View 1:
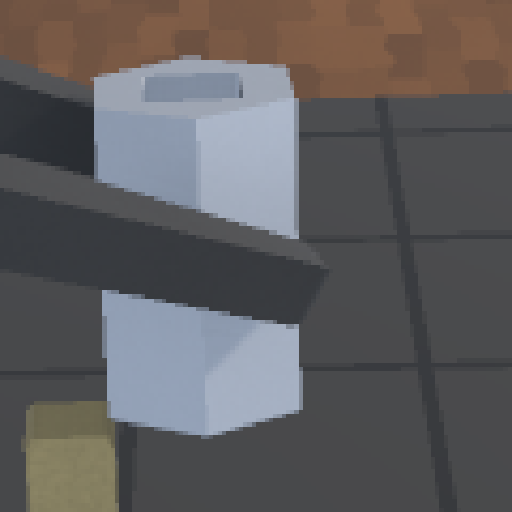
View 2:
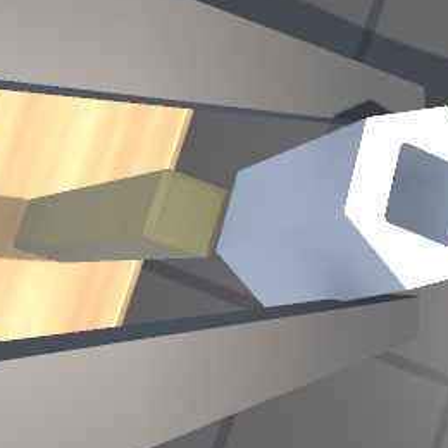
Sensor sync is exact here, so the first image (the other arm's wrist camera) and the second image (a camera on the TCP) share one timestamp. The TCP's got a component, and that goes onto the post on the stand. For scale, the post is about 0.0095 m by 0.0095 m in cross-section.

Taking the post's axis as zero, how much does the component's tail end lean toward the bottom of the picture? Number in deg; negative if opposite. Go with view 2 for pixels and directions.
-6
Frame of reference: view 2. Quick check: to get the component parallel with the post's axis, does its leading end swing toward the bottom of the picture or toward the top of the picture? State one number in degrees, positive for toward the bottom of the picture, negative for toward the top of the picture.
-6
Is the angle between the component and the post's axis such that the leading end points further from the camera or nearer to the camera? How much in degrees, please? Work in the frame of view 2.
3° nearer
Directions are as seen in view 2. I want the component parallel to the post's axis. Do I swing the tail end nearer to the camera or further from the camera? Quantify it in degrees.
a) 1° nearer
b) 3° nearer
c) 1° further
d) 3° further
b
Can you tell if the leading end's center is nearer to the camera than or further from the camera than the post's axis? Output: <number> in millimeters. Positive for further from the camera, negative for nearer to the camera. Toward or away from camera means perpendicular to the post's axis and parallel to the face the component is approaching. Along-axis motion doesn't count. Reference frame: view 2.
13.5
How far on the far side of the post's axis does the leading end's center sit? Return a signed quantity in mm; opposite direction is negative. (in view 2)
13.5
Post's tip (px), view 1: [69, 420]
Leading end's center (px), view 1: [201, 394]
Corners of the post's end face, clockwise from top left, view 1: [31, 403], [106, 399], [107, 437], [31, 441]
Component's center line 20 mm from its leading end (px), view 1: [195, 214]
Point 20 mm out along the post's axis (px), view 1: [59, 249]
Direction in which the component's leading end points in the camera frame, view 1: [0.07, 0.92, 0.38]
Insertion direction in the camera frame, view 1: [0.07, 0.87, 0.48]
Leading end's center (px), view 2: [290, 235]
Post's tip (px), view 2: [189, 212]
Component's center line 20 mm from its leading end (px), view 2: [366, 213]
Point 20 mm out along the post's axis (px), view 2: [252, 204]
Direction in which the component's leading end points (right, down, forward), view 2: [-0.61, 0.17, 0.77]
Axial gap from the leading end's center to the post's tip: 1.4 mm
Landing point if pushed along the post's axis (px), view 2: [286, 235]
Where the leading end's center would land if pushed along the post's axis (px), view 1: [202, 406]
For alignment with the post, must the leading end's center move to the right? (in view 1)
No
